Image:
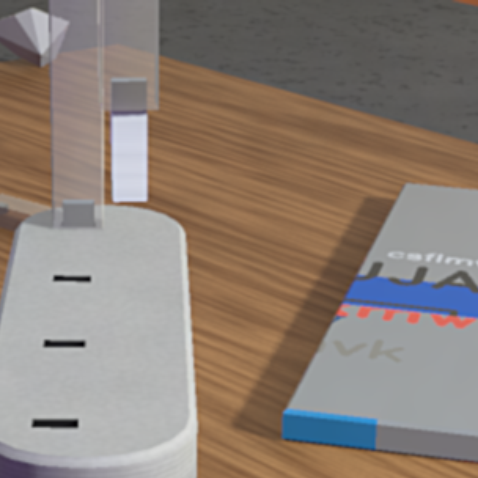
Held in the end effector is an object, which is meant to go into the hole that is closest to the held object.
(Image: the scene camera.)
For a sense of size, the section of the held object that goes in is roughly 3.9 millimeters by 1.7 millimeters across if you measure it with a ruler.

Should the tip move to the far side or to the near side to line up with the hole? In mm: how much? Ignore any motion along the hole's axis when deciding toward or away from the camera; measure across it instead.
0.4 mm to the near side
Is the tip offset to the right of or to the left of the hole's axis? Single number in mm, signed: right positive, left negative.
6.7
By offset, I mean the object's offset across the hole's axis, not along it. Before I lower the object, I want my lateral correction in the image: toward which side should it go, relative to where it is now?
The left.
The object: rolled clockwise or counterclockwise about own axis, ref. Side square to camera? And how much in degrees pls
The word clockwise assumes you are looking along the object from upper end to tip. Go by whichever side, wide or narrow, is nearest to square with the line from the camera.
5° counterclockwise
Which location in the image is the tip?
(129, 199)
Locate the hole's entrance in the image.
(72, 278)
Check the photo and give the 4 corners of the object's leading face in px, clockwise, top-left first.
(111, 197), (145, 196), (147, 201), (113, 201)
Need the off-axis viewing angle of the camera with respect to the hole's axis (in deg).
71
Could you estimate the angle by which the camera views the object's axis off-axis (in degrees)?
72
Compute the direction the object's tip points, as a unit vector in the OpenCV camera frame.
[-0.04, 0.91, 0.42]
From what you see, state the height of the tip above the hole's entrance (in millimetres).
9.6
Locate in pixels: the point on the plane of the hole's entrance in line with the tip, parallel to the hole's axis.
(129, 277)
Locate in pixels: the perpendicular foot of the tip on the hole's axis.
(71, 199)
